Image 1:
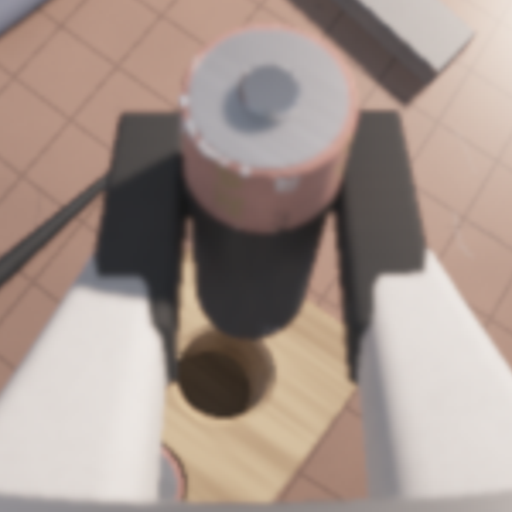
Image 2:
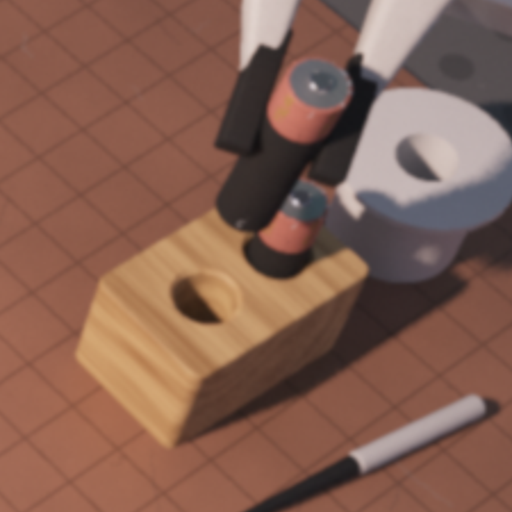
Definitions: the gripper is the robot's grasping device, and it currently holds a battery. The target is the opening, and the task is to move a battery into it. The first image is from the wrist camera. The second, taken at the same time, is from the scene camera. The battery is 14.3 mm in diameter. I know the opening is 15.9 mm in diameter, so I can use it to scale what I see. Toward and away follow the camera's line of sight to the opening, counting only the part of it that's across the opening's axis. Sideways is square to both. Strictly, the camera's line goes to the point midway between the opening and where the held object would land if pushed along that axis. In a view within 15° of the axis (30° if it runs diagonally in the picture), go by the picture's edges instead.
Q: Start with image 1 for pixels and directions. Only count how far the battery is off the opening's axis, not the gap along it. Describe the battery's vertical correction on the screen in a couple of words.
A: Move it down
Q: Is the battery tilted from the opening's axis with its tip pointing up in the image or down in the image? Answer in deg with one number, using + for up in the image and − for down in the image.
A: -5.8
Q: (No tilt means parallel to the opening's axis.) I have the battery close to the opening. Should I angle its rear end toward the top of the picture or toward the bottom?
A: Bottom
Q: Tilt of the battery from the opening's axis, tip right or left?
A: right
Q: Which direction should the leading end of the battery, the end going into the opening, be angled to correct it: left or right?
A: left
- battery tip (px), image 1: [250, 287]
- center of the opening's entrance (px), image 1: [223, 373]
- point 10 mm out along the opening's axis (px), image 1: [228, 366]
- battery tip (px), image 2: [245, 208]
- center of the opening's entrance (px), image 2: [206, 296]
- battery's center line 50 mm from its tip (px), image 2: [319, 84]
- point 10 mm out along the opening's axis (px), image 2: [215, 271]
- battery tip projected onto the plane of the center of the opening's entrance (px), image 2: [202, 315]
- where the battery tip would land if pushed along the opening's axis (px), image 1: [222, 338]
